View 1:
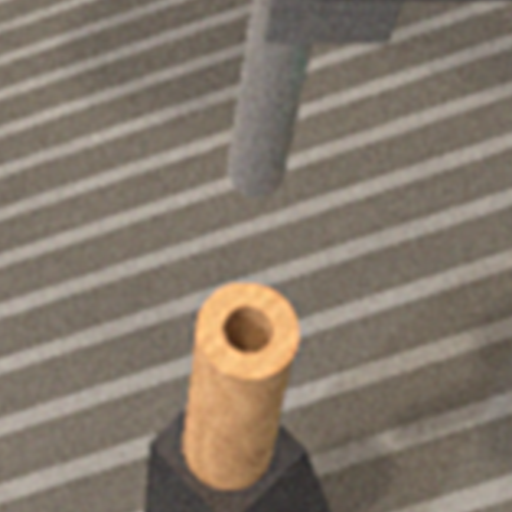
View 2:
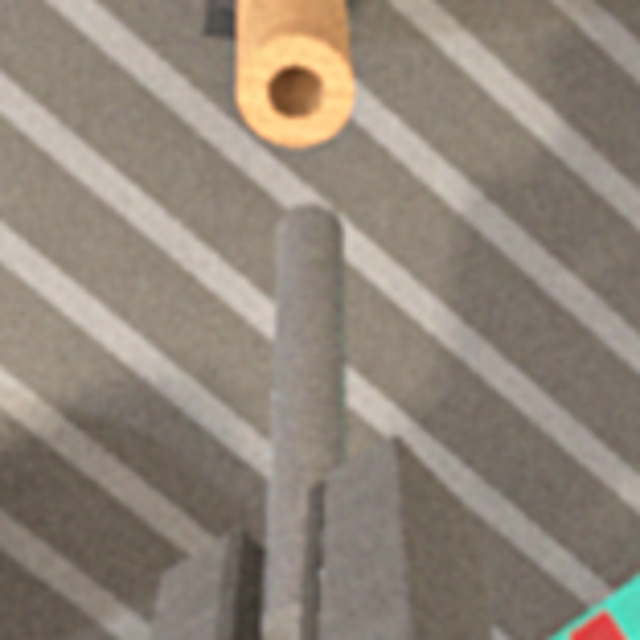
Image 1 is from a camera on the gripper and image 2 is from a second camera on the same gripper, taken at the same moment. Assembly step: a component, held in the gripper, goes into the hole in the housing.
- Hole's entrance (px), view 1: (247, 329)
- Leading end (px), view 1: (256, 170)
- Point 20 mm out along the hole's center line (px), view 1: (261, 254)
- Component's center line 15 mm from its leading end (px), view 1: (269, 100)
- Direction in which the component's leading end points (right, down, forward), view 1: [-0.01, 0.60, 0.80]
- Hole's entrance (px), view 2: (295, 92)
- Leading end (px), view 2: (311, 232)
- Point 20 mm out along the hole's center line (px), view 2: (300, 180)
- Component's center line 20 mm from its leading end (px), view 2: (309, 356)
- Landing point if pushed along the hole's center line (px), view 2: (301, 70)
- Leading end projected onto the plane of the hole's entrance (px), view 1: (234, 314)
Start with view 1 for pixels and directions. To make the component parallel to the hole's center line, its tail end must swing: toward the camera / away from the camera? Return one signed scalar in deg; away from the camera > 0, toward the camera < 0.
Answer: 3
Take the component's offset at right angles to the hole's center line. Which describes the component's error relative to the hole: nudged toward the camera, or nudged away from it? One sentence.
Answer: It's nudged away from the camera.
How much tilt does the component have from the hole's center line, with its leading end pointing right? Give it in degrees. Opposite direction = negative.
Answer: -1
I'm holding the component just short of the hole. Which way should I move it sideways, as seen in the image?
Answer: Right.
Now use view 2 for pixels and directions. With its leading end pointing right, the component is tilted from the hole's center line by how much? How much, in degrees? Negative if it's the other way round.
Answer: 2
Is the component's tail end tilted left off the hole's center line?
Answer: Yes
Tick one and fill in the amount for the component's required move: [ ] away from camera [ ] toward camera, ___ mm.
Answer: Away from camera, 2.5 mm
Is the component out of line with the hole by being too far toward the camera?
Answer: Yes
